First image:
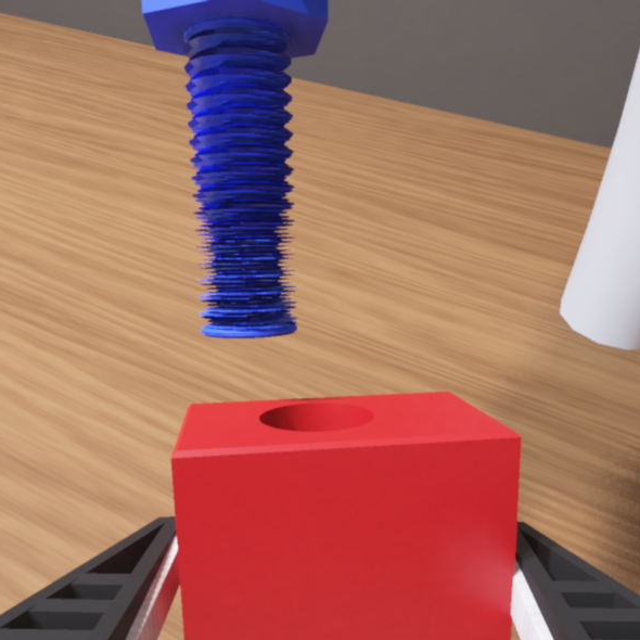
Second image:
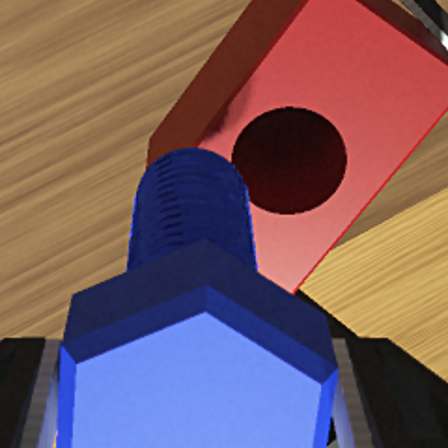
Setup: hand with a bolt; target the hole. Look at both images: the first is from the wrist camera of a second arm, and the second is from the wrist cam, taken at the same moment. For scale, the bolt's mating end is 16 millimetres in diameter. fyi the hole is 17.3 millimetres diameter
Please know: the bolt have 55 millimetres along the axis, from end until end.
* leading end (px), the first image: (250, 332)
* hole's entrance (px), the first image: (316, 415)
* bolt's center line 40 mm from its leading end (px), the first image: (238, 63)
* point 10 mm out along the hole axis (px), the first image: (315, 349)
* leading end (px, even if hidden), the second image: (191, 197)
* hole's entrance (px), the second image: (288, 161)
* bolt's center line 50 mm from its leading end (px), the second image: (192, 404)
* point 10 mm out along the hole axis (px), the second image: (295, 187)
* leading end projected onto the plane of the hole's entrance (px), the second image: (191, 167)
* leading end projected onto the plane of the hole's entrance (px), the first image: (253, 402)
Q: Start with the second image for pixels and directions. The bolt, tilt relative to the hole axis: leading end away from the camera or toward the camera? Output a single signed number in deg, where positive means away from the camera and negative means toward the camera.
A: 0
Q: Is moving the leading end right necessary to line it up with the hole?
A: yes
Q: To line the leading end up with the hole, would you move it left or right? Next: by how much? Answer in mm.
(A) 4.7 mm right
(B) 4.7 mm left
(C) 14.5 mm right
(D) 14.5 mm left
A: C
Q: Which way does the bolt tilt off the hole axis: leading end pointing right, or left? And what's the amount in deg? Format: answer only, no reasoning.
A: 0 degrees
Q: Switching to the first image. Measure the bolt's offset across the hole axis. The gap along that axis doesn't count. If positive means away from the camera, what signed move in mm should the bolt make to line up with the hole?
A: -10.6 mm
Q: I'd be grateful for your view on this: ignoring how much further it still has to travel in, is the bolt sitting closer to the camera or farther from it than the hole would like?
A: farther
